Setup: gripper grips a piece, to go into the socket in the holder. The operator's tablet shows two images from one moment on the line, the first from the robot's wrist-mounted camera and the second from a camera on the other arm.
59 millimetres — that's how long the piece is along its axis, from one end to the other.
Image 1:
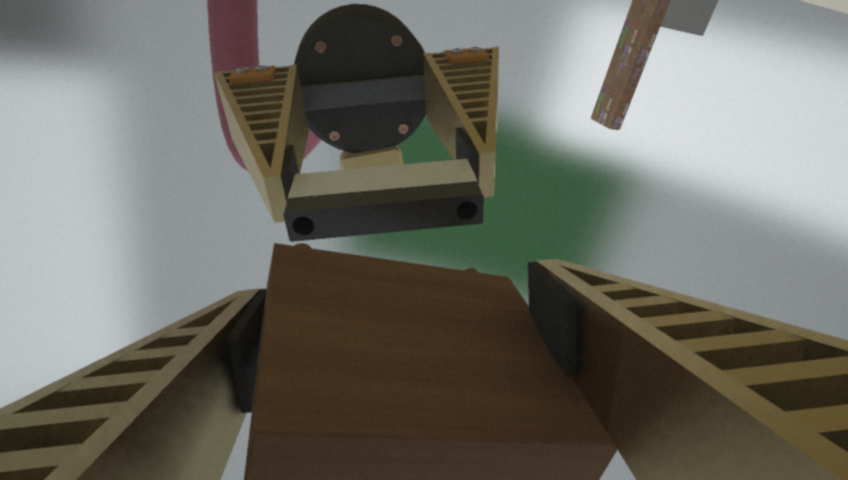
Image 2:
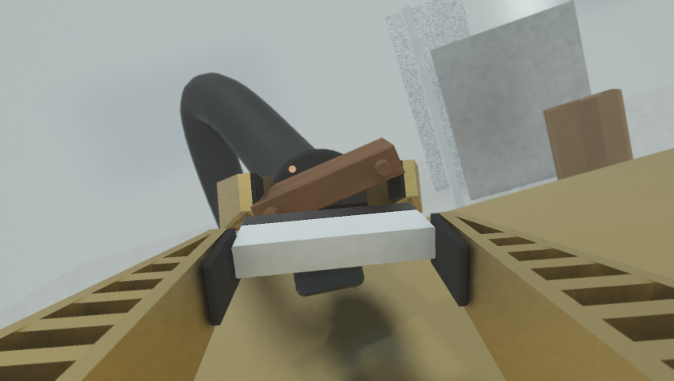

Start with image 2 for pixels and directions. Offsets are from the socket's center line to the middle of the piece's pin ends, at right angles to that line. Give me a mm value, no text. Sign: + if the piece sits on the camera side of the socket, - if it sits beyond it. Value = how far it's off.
6.1
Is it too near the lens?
Yes
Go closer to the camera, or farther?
Farther.
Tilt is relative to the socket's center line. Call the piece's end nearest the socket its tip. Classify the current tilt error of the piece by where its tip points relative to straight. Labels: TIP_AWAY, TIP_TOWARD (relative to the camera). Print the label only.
TIP_TOWARD
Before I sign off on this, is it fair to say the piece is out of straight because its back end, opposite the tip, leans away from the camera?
Yes
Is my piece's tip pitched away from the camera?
No.
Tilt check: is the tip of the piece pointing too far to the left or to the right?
left
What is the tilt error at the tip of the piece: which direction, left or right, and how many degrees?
Left, 6°
